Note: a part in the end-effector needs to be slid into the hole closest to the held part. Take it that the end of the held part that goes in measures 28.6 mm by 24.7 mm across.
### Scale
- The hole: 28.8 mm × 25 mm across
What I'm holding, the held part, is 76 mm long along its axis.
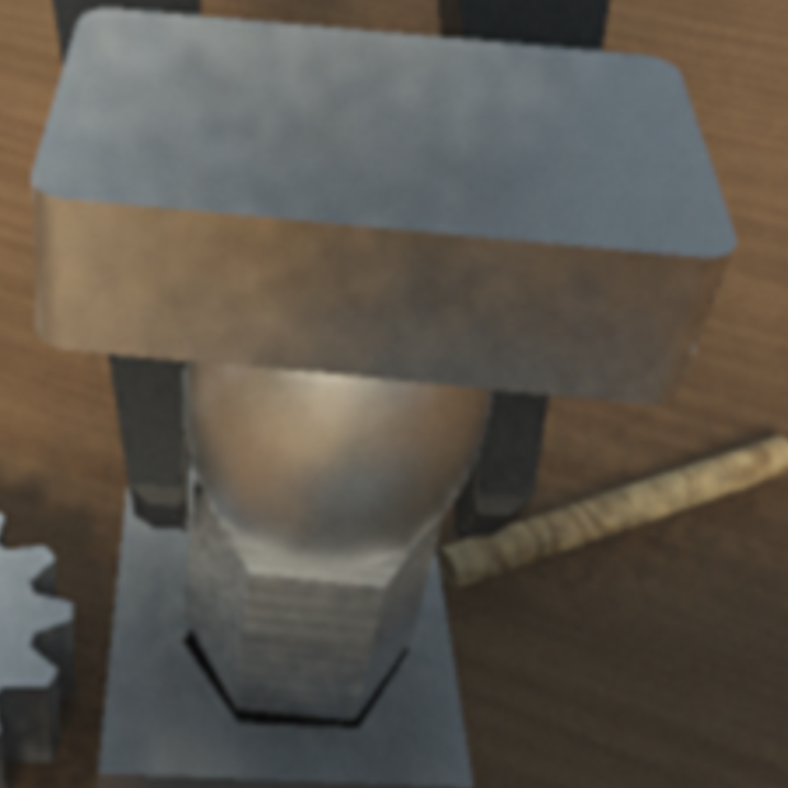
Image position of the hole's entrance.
(295, 645)
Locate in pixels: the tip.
(297, 633)
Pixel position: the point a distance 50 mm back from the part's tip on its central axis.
(344, 337)
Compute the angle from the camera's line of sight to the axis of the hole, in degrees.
42 degrees
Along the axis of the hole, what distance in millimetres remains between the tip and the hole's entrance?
2.3 mm
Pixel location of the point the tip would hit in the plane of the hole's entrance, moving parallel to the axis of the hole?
(295, 645)
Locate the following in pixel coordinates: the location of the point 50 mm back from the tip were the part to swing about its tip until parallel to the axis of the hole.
(331, 306)
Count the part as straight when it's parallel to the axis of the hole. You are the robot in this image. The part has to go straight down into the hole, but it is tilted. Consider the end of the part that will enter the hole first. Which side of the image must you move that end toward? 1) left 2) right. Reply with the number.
2
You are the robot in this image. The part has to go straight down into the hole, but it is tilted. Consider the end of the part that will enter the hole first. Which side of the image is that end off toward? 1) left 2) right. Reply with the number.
1
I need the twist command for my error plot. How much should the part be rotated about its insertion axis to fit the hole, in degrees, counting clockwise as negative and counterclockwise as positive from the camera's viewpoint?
3°
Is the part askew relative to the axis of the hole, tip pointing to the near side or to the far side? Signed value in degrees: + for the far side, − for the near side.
+6
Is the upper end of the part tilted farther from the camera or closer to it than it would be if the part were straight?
closer
